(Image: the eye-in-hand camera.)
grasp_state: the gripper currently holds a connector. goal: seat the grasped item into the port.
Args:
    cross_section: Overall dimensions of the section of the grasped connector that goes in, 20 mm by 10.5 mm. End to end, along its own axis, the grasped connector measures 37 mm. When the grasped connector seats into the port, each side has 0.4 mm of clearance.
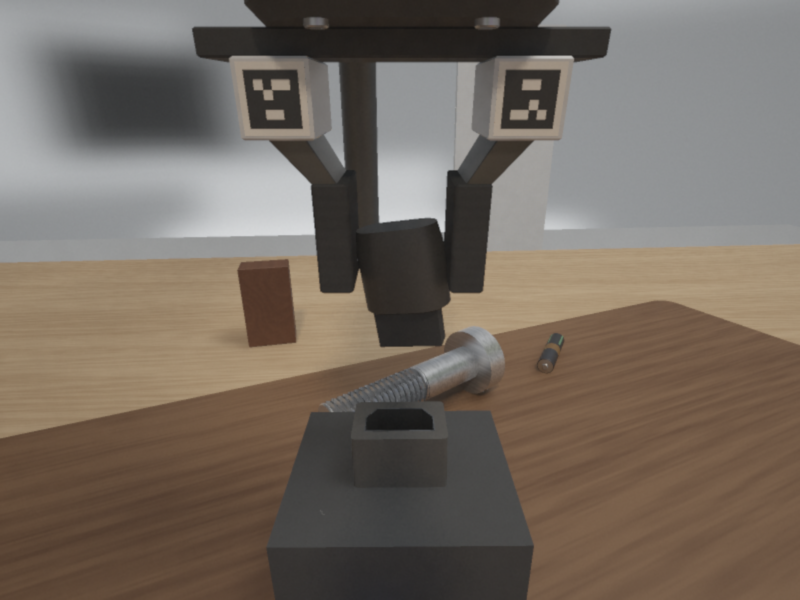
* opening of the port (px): (399, 419)
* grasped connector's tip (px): (414, 339)
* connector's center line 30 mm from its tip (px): (399, 248)
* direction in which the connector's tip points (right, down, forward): [0.15, 0.92, 0.36]
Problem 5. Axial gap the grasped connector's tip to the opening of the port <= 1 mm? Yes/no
no
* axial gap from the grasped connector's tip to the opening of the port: 22.0 mm
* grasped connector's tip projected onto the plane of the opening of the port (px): (414, 398)
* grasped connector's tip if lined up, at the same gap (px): (398, 356)
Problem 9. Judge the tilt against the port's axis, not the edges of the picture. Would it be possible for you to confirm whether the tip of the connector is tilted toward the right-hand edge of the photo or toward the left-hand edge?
It is tilted toward the right-hand edge.
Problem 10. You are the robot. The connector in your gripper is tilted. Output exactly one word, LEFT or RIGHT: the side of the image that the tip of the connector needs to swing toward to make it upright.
LEFT
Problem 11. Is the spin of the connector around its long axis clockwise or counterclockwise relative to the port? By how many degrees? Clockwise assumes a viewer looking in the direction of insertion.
clockwise, 15.2°
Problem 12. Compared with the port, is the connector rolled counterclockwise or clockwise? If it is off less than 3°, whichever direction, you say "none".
clockwise
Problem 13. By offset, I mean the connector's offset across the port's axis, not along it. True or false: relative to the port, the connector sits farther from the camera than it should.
True
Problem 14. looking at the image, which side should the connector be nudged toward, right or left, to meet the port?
left
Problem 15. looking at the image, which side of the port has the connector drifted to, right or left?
right
